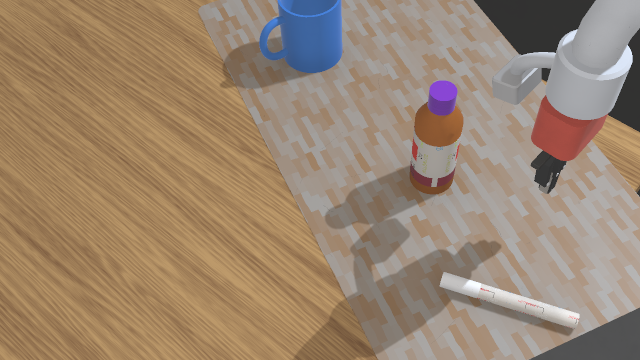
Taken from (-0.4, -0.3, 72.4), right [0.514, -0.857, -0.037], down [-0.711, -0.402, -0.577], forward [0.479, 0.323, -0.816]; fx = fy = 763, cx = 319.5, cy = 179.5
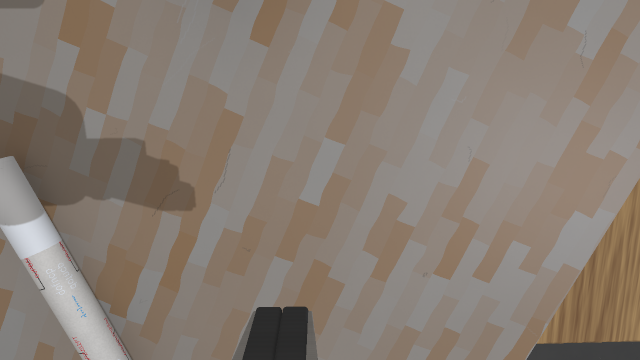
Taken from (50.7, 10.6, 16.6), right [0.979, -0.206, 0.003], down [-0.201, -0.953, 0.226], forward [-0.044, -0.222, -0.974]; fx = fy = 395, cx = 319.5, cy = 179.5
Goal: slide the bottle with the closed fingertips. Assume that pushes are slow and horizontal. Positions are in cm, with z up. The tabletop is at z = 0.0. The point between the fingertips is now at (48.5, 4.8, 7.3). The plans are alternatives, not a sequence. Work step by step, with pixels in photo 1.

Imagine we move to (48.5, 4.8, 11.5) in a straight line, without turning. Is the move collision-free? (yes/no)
Path of the gripper's tip: (546, 187) to (555, 162)
Height above the table: 7.3 cm to 11.5 cm
Nothing is in the way.
Answer: yes

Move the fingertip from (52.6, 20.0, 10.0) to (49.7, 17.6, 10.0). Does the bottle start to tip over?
Center of mass: (436, 143)
Path: (432, 89) to (440, 115)
The push is 10.0 cm up, and the edge of the base is 2.5 cm past the center of mass.
Tipping takes table friction over about 0.2, and most tables have more.
Answer: Yes
